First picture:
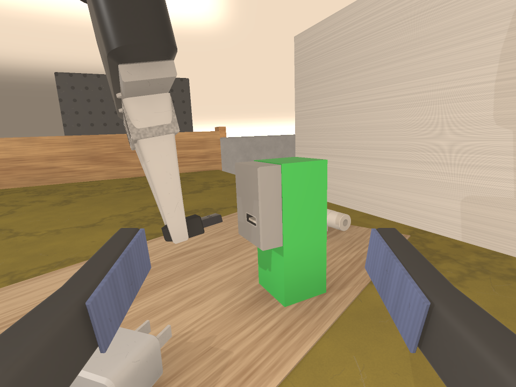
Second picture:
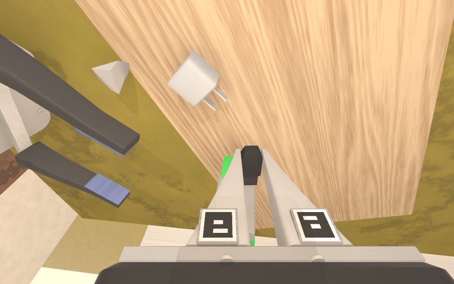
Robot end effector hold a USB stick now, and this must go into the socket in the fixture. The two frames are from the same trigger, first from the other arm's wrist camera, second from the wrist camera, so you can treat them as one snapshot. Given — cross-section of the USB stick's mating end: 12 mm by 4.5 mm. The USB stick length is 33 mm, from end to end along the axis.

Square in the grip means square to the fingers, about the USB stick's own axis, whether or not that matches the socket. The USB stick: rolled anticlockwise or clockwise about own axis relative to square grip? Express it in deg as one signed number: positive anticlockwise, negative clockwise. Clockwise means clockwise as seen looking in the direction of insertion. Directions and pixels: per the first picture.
2

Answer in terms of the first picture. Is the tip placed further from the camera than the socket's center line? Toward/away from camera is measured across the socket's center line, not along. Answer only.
Yes

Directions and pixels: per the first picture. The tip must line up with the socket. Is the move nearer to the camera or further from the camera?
Nearer

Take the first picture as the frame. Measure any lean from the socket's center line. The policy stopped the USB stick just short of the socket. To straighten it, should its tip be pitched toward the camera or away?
Its tip should be pitched away from the camera.

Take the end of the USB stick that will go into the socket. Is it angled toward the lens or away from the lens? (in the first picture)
Toward the lens

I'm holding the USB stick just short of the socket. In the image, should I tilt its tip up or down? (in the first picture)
Down
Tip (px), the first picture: (219, 217)
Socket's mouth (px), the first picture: (251, 219)
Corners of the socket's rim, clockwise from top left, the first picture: (246, 212), (255, 217), (256, 226), (246, 220)
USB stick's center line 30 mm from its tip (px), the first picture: (169, 232)
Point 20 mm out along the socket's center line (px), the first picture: (218, 225)
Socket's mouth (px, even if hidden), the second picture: (229, 192)
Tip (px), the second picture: (248, 183)
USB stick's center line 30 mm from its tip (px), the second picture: (251, 152)
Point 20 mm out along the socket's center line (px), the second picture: (228, 177)
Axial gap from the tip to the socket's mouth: 14 mm
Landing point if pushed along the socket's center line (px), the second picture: (248, 193)
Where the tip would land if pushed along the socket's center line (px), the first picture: (240, 213)

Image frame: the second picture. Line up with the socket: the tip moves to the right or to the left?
Left

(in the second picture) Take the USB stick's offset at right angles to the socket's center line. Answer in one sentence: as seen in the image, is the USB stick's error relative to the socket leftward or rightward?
Its error is rightward.
